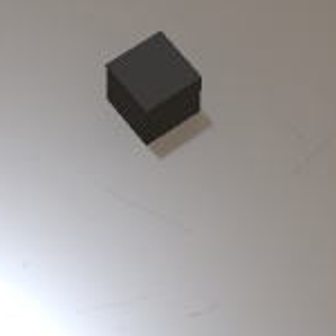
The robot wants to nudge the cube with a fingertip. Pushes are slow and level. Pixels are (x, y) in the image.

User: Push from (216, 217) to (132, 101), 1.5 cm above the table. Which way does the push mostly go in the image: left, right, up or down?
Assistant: up

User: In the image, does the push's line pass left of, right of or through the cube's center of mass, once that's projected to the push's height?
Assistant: Left of it

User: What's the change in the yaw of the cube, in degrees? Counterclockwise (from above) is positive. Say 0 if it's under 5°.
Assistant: -43
